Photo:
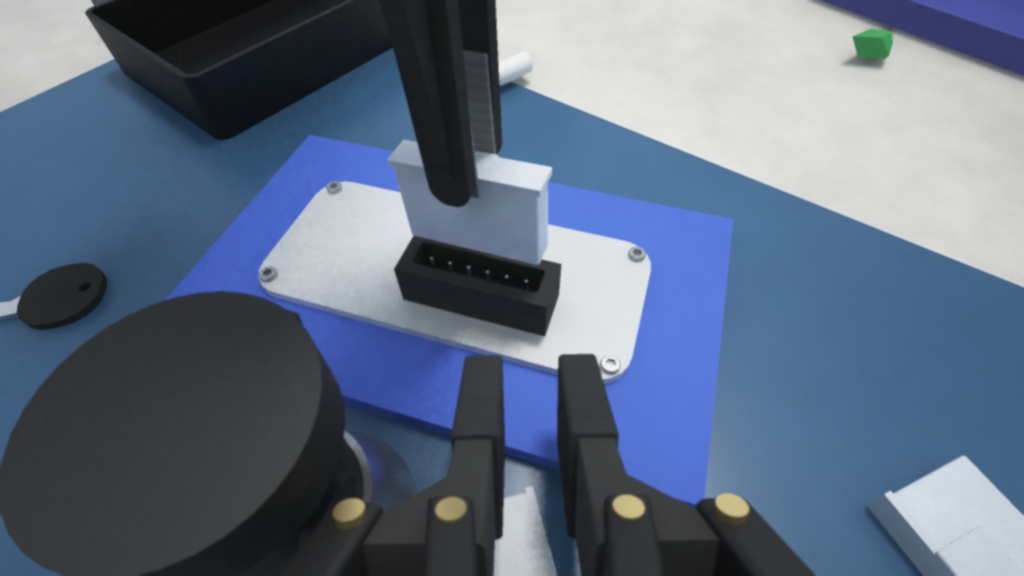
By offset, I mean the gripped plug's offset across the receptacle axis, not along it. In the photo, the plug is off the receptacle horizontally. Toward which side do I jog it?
The left side
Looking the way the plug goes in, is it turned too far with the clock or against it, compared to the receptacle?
With it
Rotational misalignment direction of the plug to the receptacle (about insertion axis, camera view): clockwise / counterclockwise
clockwise
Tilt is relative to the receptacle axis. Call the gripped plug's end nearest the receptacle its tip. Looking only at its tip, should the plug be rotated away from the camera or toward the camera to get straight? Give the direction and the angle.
Away from the camera, 3°
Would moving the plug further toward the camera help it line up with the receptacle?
Yes
